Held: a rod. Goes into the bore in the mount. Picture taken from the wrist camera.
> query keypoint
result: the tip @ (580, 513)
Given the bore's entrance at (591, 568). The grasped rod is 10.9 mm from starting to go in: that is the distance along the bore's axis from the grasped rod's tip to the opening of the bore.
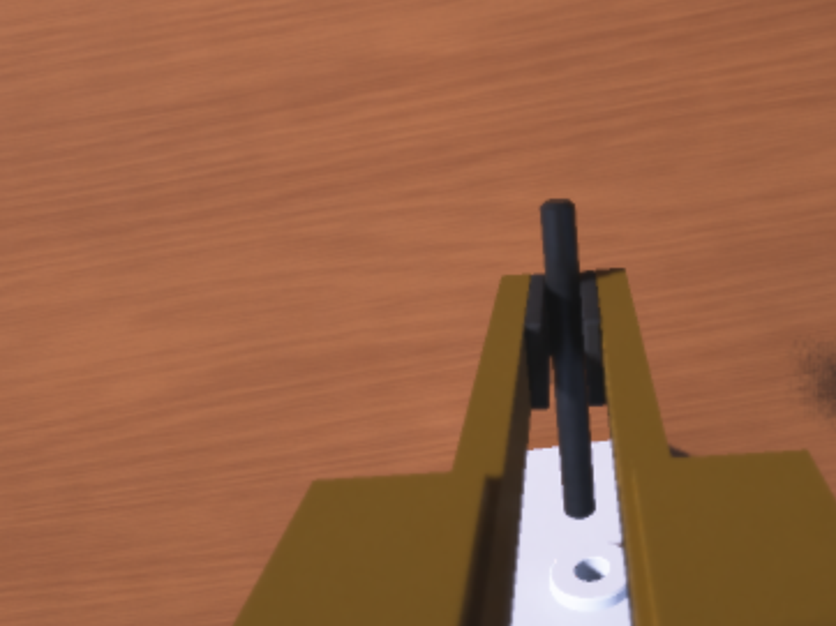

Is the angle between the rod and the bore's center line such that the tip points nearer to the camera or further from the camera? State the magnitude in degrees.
0.9° nearer

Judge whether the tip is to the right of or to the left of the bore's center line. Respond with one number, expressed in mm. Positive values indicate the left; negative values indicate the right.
0.5

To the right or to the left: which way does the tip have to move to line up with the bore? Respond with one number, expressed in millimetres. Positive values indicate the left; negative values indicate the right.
-0.5

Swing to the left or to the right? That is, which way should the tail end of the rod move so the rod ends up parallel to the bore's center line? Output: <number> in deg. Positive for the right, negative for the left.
-4.0

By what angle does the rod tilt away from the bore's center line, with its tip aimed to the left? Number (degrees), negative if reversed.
4.0
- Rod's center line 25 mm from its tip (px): (569, 374)
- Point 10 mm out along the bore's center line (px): (584, 518)
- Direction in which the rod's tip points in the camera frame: [0.07, 0.96, 0.27]
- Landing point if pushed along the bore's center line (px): (588, 568)
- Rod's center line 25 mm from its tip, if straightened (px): (559, 376)
